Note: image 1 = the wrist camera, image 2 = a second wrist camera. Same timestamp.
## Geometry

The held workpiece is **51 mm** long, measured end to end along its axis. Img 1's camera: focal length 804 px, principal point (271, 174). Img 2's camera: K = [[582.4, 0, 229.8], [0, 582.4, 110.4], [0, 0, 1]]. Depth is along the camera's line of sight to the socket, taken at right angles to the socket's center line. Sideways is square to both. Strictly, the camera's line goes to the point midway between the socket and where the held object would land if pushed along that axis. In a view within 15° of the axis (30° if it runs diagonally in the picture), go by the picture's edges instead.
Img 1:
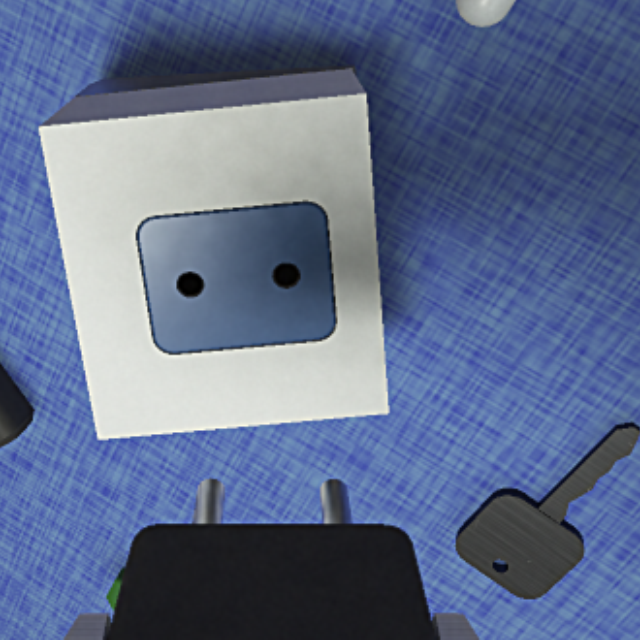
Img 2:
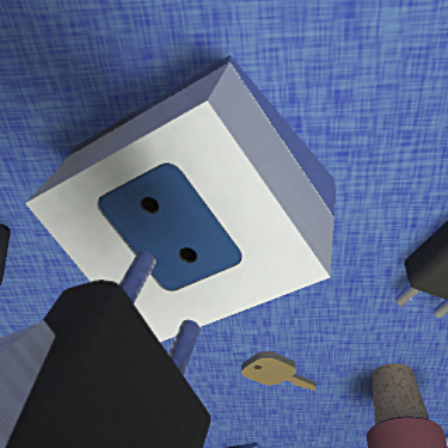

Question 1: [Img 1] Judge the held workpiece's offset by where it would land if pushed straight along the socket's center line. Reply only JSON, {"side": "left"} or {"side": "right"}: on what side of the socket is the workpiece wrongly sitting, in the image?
{"side": "right"}
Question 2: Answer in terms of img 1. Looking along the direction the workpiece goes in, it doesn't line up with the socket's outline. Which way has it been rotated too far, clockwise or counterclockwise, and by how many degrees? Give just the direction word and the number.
clockwise 6
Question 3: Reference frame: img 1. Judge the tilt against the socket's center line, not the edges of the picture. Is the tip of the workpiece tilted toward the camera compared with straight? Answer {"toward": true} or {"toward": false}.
{"toward": false}
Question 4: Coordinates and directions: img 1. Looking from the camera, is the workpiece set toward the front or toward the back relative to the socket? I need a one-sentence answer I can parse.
It is set toward the back.
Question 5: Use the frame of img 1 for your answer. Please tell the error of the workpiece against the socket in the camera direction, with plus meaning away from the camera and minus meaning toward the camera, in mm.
+17.5 mm
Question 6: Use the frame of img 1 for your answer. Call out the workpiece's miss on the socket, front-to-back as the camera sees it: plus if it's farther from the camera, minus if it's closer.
+17.5 mm
